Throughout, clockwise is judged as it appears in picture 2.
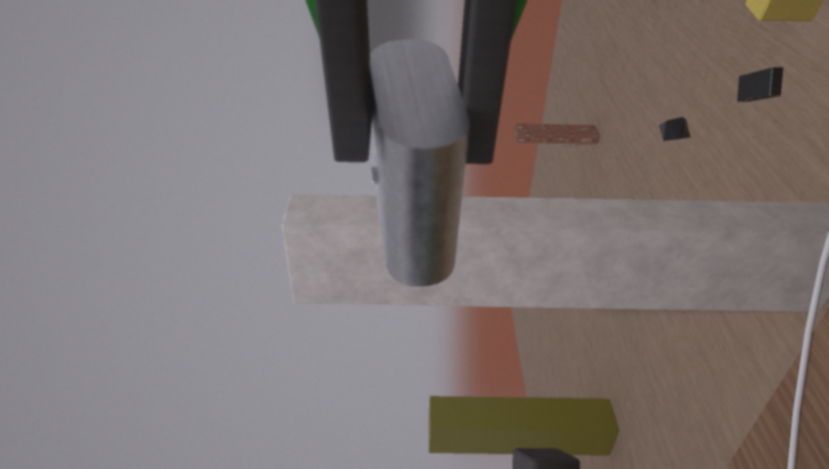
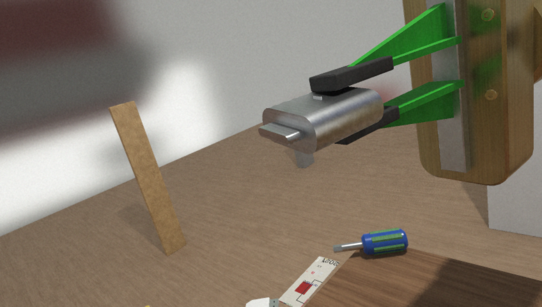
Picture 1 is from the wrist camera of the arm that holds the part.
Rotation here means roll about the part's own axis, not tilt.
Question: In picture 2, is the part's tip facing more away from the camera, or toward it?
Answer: Toward
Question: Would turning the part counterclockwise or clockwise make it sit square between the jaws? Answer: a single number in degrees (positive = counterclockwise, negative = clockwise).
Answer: 9
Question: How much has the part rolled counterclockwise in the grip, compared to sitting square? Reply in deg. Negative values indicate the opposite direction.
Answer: -9
